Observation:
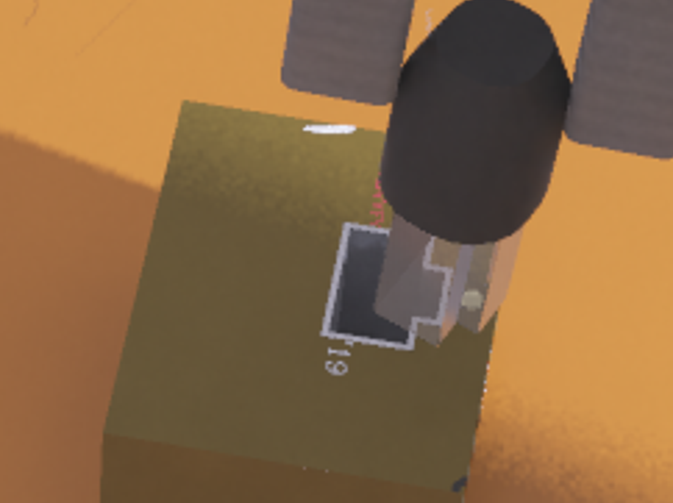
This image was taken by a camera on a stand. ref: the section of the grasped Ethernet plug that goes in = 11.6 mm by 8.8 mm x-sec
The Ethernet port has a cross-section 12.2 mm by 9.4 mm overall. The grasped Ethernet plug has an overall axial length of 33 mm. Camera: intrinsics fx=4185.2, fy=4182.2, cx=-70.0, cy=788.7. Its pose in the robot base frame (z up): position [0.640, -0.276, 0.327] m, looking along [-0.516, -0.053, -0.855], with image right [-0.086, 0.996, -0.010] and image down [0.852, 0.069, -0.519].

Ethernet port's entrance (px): (378, 286)
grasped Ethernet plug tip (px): (438, 288)
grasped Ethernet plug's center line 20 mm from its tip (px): (471, 143)
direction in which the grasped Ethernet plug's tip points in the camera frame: [-0.04, 0.51, 0.86]
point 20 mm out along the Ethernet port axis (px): (396, 143)
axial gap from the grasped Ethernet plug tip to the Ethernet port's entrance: 8 mm
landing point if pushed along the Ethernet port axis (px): (430, 342)
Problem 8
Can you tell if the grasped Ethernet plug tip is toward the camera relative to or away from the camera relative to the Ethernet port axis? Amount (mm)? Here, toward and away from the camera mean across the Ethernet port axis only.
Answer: 6 mm toward
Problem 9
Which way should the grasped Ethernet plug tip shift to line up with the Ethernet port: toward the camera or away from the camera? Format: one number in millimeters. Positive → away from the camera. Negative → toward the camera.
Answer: +6
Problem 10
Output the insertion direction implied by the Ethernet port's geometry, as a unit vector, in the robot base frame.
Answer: [0.00, 0.00, -1.00]
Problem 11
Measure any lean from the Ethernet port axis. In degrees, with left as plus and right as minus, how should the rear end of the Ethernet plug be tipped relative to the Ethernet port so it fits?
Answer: +3°
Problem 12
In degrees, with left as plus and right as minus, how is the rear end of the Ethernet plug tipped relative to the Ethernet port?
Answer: -3°
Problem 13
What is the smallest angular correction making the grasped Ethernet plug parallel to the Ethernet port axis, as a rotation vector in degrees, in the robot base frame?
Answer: [3, 0, 0]
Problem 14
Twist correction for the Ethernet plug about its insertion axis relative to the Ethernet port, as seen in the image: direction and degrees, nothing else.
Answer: counterclockwise 22°
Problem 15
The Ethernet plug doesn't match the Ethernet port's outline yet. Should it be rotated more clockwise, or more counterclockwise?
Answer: It should be rotated more counterclockwise.
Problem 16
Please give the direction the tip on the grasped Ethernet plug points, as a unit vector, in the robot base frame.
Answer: [0.00, -0.05, -1.00]
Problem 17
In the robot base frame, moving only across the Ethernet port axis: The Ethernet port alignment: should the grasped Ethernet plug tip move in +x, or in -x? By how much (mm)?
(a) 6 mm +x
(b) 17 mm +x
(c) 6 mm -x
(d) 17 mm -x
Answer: c
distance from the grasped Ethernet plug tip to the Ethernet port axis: 8 mm
